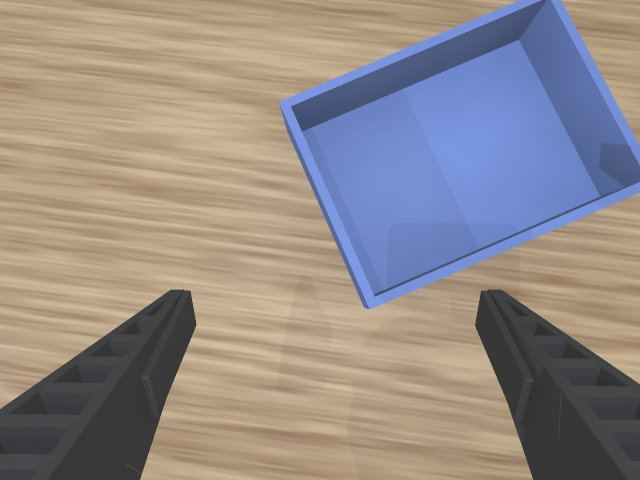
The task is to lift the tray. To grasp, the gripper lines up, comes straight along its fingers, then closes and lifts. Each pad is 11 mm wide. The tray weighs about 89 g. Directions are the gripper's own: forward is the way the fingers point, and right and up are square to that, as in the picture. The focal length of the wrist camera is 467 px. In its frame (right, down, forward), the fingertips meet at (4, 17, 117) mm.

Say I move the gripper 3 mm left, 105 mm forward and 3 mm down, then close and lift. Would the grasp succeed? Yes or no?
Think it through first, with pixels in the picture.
Open fingertips: (248, 174) and (405, 173)
Their height above the table: 25 mm
Way in: clear.
The fingers overlap it by 18 mm from their tips.
Width at the pads: 12 mm
Once gripped, the pads press on it head-on.
Weight: about 89 g
Center of mass: (450, 158)
The pads can hold that.
Answer: Yes
